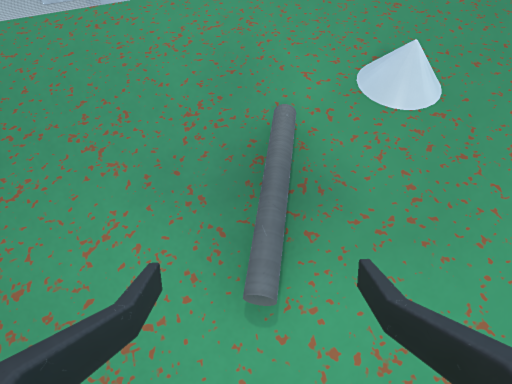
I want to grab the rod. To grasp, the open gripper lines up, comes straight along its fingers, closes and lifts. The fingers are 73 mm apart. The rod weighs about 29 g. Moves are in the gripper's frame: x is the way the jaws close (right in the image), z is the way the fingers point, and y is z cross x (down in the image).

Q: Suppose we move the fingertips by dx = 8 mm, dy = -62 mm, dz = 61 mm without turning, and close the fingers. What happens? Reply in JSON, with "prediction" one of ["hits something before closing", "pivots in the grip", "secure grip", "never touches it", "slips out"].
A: {"prediction": "never touches it"}

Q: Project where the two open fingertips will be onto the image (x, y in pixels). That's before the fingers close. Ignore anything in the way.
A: (200, 106) and (342, 103)
